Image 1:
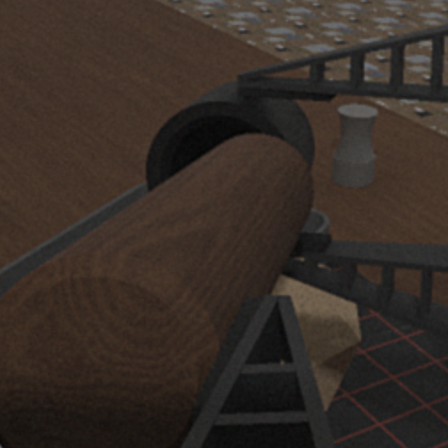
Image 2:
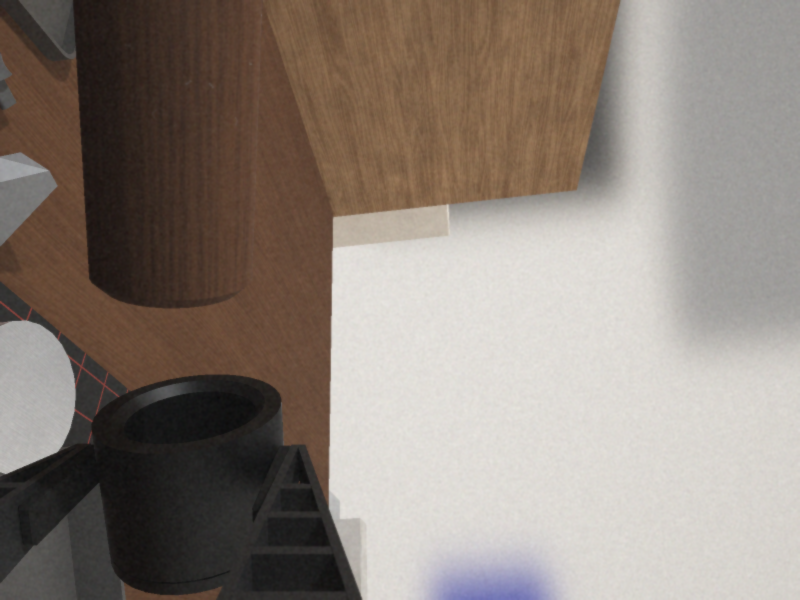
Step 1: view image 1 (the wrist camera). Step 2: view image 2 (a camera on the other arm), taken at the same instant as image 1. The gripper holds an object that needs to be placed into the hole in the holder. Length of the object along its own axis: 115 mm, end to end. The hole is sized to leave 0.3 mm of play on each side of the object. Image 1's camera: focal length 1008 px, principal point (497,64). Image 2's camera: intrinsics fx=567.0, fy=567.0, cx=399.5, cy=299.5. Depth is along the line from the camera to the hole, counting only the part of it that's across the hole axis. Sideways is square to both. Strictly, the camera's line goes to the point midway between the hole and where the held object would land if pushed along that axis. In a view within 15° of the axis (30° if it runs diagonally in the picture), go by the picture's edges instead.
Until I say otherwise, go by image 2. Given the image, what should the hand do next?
Tilt the object's tail end 4.6 deg left and 6.1 deg away from the camera, pivoting on its leading end. Move the object 1 mm right and 16 mm away from the camera. Then guide it straight in.

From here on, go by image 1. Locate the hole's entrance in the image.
(220,174)

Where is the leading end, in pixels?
(256,190)

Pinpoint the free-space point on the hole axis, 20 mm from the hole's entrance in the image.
(198,197)

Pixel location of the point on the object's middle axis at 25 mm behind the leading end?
(237,212)

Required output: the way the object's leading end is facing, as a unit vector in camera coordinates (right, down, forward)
[-0.09, -0.04, 0.99]

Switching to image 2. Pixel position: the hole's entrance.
(191,408)

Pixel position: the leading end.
(174,286)

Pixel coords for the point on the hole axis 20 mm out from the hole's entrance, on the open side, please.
(182,315)

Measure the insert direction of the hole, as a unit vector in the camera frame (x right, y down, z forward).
[0.00, 0.97, 0.25]

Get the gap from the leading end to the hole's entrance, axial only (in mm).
29

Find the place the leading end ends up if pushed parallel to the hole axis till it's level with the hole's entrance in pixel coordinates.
(190,444)

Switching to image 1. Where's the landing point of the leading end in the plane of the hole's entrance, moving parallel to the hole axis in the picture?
(282,157)

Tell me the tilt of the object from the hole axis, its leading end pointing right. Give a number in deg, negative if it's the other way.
-4.3
